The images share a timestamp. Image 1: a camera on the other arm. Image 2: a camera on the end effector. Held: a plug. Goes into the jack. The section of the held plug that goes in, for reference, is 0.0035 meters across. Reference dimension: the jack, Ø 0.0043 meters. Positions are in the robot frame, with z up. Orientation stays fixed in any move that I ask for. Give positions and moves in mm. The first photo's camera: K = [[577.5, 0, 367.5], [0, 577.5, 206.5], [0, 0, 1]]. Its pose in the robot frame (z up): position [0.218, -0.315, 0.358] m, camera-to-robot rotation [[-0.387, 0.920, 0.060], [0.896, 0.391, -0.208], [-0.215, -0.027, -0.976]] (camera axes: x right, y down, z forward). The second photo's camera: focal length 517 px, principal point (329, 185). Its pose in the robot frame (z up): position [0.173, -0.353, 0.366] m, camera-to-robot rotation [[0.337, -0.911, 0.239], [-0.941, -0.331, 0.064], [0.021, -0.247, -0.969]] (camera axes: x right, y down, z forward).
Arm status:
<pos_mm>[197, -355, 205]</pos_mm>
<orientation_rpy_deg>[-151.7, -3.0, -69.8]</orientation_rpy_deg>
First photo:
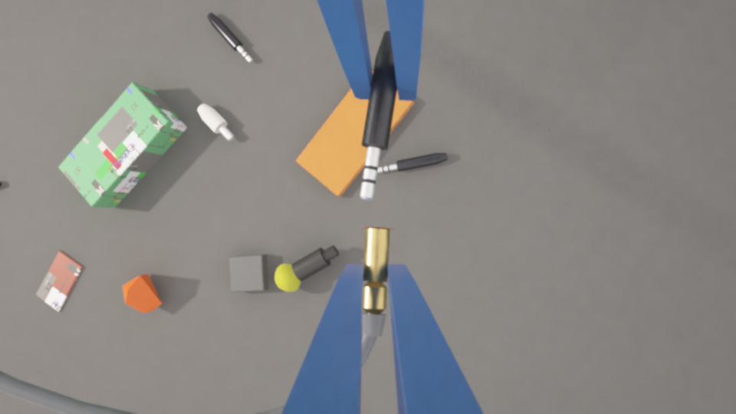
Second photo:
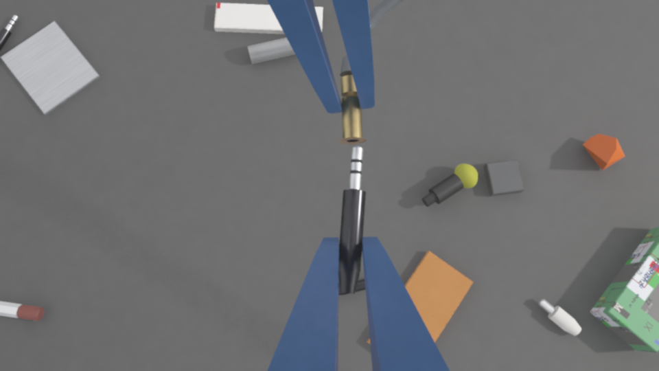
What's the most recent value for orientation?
[-151.7, -3.0, -69.8]
